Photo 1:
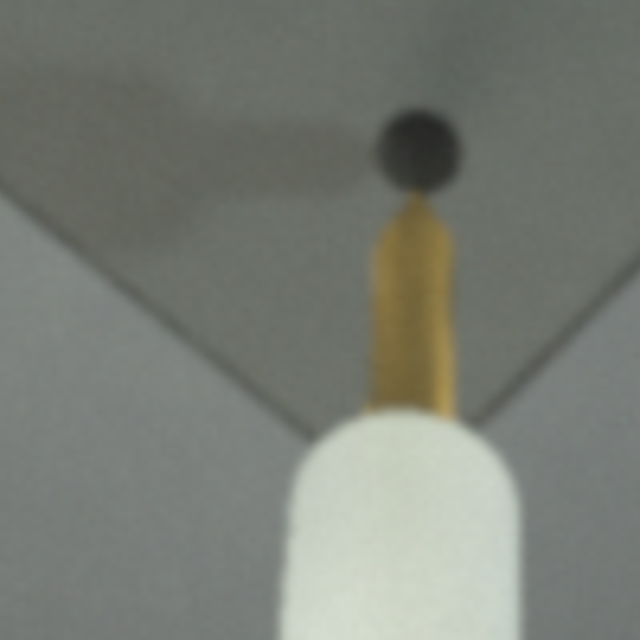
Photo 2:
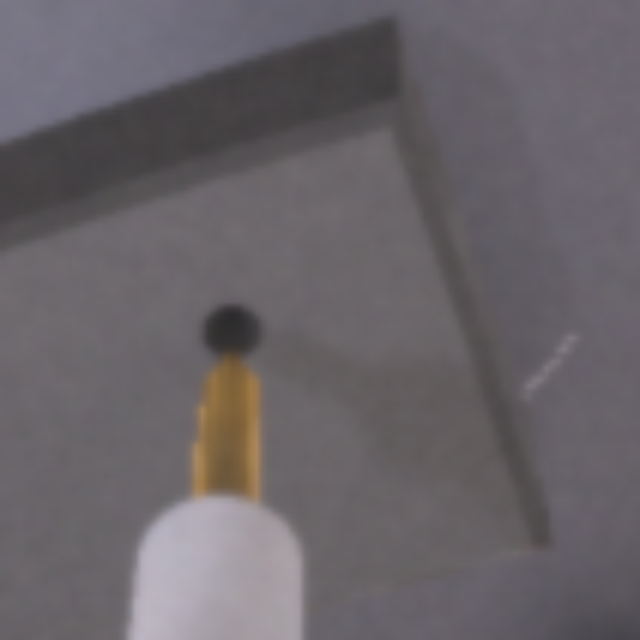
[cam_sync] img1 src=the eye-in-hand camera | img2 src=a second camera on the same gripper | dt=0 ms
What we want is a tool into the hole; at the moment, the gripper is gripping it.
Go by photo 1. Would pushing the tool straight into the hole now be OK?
Yes. It's lined up and straight, so push it straight in.
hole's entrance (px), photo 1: x=419, y=153
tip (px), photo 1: x=417, y=196
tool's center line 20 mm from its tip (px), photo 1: x=409, y=400
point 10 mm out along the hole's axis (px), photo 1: x=415, y=246
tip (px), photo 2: x=232, y=353
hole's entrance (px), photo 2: x=232, y=332
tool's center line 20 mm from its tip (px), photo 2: x=224, y=487
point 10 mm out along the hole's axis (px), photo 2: x=228, y=392
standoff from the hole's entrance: 4.1 mm
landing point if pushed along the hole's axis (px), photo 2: x=234, y=329
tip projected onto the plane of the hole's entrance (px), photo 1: x=419, y=159
